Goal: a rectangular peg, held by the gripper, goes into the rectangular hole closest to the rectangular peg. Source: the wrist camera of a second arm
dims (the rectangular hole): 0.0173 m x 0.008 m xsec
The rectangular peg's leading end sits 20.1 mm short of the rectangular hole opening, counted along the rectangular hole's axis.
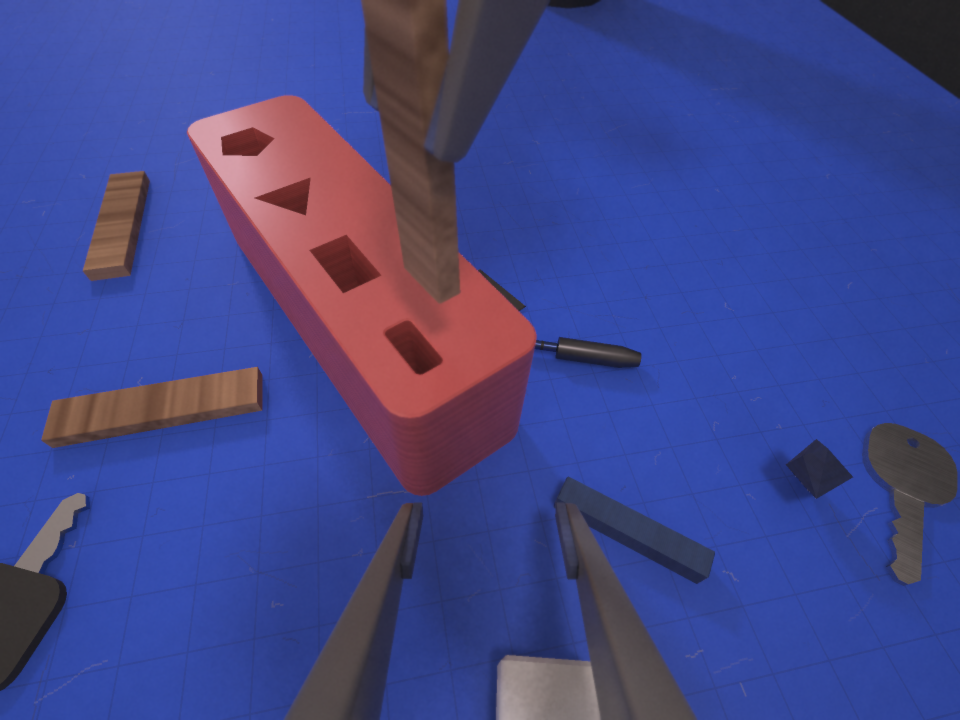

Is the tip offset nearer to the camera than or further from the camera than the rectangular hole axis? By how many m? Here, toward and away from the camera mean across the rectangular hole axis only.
0.003 m further
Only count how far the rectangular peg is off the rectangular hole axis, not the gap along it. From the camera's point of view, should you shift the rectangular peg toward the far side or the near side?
The near side
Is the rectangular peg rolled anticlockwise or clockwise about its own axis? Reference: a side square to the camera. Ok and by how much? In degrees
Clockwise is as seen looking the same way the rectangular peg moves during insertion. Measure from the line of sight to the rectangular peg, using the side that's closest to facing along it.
29° anticlockwise
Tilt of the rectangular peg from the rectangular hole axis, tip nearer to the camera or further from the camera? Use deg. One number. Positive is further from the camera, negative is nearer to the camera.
-2
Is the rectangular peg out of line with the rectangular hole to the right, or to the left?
right
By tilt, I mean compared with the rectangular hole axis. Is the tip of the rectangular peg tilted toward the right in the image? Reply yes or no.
yes
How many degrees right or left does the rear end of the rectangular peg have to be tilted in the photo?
2° right.
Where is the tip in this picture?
(431, 279)
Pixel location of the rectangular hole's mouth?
(413, 345)
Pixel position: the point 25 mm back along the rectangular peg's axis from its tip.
(421, 183)
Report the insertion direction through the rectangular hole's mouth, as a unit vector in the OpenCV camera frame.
[-0.04, 0.58, 0.81]
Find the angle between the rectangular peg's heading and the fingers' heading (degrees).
25
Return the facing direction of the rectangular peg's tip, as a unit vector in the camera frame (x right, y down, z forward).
[0.00, 0.61, 0.79]
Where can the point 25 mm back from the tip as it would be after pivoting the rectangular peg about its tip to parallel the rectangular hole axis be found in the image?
(426, 185)
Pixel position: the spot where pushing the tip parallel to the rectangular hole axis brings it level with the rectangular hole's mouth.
(434, 334)
